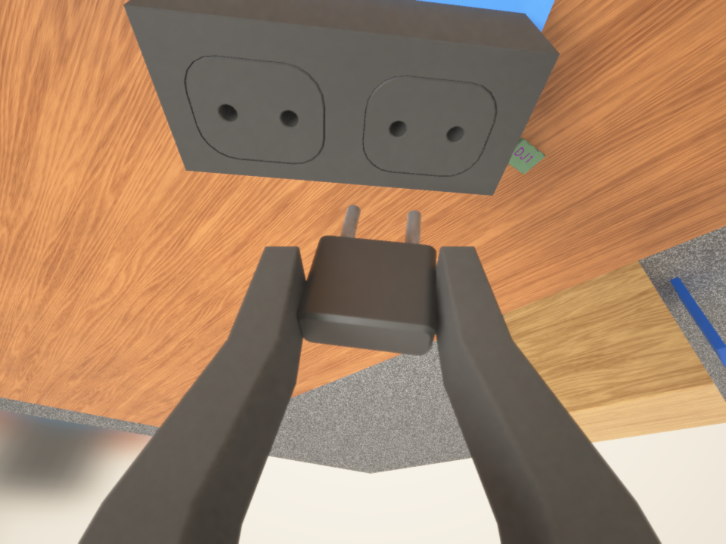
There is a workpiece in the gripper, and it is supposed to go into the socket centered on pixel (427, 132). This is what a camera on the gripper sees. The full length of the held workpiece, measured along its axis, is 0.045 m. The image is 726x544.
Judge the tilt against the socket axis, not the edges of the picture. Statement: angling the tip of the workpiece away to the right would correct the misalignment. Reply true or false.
false
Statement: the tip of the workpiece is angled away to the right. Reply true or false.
true
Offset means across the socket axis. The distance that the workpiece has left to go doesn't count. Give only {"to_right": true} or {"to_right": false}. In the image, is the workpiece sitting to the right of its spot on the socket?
{"to_right": false}
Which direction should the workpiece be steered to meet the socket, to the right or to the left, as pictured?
It should be steered to the right.
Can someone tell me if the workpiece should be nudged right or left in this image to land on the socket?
It should be nudged right.
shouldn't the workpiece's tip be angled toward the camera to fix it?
yes
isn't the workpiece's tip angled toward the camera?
no
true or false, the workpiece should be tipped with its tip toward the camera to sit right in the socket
true
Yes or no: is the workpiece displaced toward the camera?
No
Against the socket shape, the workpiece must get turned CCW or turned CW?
CW
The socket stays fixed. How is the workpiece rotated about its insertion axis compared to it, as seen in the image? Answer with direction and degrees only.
counterclockwise 5 degrees
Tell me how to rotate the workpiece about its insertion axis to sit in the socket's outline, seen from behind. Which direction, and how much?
Clockwise, 5 degrees
